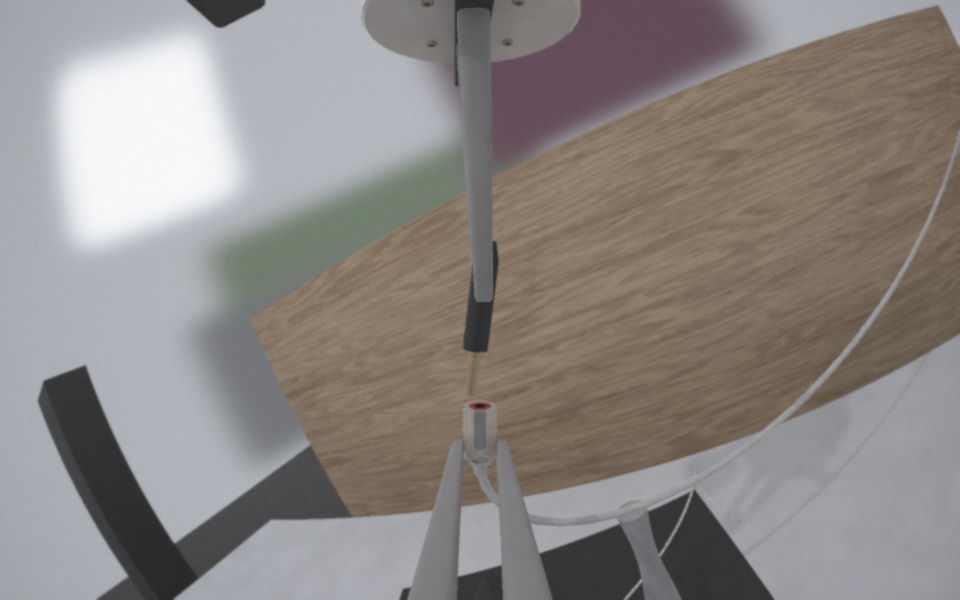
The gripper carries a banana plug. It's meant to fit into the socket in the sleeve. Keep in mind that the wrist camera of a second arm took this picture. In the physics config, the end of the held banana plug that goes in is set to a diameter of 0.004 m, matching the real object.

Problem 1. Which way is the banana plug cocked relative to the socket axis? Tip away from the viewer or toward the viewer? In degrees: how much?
0°
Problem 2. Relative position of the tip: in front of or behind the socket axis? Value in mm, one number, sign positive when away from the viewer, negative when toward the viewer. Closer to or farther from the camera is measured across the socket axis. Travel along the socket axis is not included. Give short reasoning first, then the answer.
Tip at x=469, y=394, socket at x=480, y=406
Gap along the axis ≈ 5.3 mm
Pushed straight in, it lands at x=469, y=407
Its miss has a component of 1.6 px toward the viewer
Scale that way ≈ 0.93 px/mm
Offset = 1.6 / 0.93 = 1.7 mm
So: -1.7
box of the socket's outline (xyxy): [473, 403, 486, 408]
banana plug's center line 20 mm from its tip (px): x=475, y=343
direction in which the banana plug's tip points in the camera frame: [-0.12, 0.99, 0.12]
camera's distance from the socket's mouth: 16.7 cm
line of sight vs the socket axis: 69°
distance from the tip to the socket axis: 4.3 mm
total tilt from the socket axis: 7°
